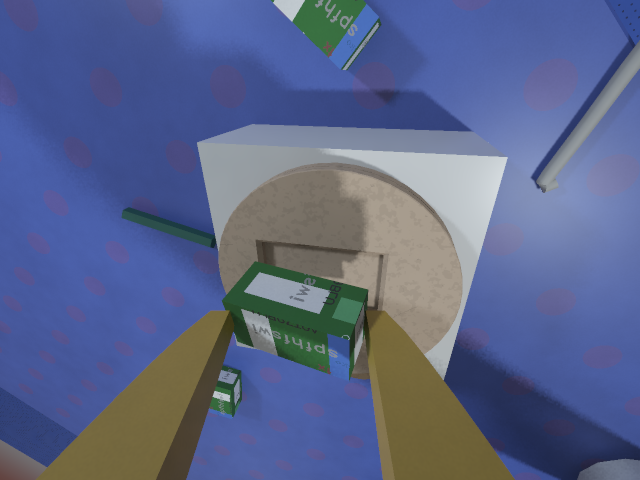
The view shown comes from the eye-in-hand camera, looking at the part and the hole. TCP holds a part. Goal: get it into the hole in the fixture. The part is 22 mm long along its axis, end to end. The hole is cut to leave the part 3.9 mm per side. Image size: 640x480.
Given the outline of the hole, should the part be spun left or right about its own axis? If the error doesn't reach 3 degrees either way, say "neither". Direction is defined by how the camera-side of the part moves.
neither
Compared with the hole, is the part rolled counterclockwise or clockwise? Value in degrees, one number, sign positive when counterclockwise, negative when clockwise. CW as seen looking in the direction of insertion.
0
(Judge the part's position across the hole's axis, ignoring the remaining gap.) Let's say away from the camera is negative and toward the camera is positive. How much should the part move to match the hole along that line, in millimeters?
-4 mm
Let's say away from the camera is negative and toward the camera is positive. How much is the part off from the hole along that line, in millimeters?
+4 mm
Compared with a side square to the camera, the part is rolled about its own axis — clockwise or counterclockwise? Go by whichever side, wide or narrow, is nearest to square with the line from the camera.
Counterclockwise
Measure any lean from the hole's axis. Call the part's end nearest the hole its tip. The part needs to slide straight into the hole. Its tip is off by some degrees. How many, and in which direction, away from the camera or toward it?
12 degrees, toward the camera.
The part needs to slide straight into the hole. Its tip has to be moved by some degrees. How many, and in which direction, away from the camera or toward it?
12 degrees, away from the camera.
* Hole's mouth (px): (319, 280)
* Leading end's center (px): (310, 296)
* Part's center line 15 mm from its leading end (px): (294, 325)
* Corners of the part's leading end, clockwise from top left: (255, 261), (368, 289), (366, 331), (265, 301)
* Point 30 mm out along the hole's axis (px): (301, 327)
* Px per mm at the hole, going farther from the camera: 1.7
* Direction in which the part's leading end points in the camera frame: [0.37, -0.58, 0.73]
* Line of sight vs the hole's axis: 38 degrees
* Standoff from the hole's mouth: 17 mm
